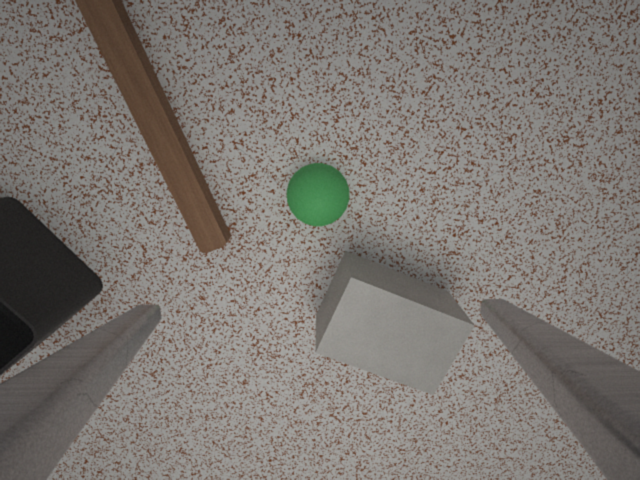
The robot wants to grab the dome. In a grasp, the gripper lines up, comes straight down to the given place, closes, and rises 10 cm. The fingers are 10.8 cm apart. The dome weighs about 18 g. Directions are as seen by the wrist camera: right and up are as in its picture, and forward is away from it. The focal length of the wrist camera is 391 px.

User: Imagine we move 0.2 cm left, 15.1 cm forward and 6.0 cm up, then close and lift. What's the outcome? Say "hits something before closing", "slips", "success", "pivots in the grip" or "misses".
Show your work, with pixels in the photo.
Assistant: Open fingertips: [243, 190] and [392, 187]
Their height above the table: 1.5 cm
Way in: clear.
The fingers overlap it by 0.9 cm from their tips.
They meet a corner or a slope.
That's too steep for friction to hold.
Answer: slips

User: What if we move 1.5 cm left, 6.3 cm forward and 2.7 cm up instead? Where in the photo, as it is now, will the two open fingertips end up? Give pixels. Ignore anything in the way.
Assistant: [182, 235] and [398, 232]

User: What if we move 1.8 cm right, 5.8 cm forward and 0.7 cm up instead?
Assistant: [245, 276] and [467, 272]

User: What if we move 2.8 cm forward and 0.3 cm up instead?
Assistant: [188, 293] and [452, 288]

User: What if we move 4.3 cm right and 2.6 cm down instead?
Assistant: [287, 390] and [607, 384]

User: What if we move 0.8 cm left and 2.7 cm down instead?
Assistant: [138, 391] and [457, 385]

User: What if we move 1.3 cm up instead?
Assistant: [160, 272] and [480, 267]

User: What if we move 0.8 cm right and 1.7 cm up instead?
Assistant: [183, 263] and [503, 258]

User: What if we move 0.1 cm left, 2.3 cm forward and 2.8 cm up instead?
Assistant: [181, 231] and [453, 227]
